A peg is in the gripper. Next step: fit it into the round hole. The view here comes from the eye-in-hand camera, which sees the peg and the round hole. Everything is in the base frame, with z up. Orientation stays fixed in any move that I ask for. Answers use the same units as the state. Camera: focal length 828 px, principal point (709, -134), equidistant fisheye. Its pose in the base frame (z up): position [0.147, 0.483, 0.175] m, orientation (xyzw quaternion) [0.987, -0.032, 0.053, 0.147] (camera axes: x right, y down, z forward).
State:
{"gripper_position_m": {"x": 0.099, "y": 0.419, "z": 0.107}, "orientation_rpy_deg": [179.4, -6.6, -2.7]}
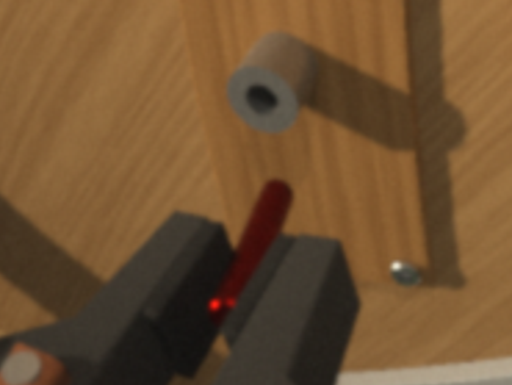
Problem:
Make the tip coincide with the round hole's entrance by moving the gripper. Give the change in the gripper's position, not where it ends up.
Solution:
{"x": -0.015, "y": -0.004, "z": -0.031}
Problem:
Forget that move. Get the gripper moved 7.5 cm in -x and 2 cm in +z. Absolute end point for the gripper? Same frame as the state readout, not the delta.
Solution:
{"x": 0.024, "y": 0.419, "z": 0.127}
